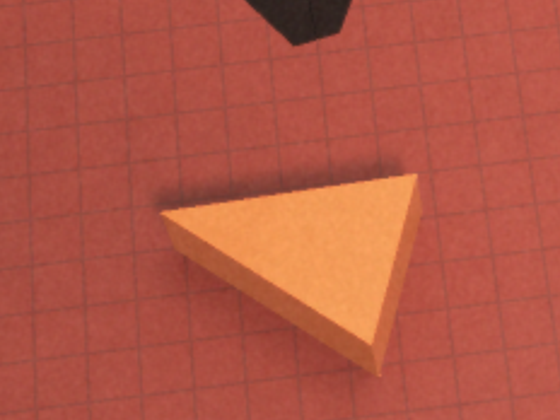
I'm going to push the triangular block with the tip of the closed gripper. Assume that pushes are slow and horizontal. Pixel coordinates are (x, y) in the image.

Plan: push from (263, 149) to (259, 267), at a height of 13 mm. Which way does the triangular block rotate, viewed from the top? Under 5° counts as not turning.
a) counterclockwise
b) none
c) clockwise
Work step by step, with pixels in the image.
In the image, it goes mostly down.
The center of mass is at (320, 260).
The push's line passes left of the center of mass.
Pushing down, left of the center of mass, turns it counterclockwise.
Answer: a
